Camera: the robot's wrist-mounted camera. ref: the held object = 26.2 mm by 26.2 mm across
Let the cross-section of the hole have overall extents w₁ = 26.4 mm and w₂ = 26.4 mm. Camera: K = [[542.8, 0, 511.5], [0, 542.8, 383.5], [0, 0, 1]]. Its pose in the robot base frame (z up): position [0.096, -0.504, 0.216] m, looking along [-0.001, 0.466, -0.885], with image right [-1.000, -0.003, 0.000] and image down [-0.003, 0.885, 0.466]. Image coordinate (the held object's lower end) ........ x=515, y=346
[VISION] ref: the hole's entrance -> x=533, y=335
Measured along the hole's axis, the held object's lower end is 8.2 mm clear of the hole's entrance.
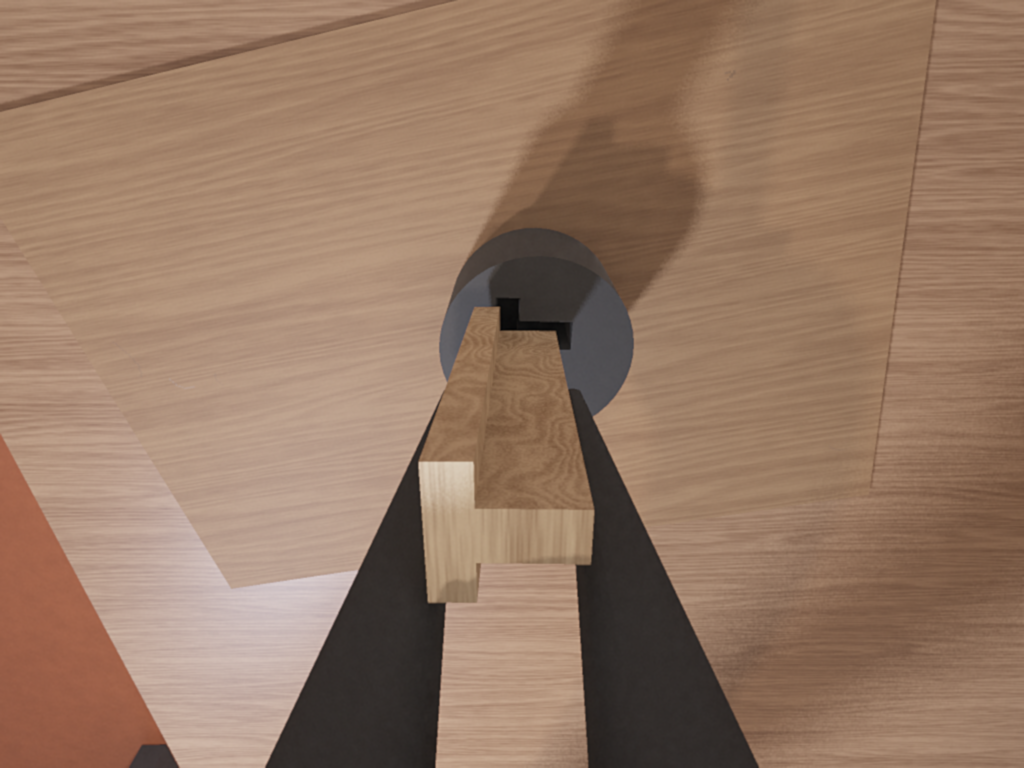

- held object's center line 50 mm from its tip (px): x=512, y=405
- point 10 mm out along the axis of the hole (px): x=534, y=347
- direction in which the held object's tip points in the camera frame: [0.02, -0.36, 0.93]
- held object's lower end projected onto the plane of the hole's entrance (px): x=515, y=336
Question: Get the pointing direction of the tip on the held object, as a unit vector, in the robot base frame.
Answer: [-0.02, 0.12, -0.99]
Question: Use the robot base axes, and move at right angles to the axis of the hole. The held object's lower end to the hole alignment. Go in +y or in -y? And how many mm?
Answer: 0 mm
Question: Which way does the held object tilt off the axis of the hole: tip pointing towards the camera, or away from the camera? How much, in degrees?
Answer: away, 7 deg
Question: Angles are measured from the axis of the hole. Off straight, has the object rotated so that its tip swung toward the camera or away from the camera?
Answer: Away from the camera
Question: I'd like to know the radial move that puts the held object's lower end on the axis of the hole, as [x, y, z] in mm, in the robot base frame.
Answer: [-6.3, -0.4, 0.0]
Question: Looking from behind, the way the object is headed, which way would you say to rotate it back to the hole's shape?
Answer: Clockwise.
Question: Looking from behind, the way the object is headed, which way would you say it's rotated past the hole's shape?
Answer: Counterclockwise.
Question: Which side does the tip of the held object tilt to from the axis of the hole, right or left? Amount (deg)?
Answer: right, 1 deg
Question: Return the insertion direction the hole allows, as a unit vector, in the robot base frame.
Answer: [0.00, 0.00, -1.00]
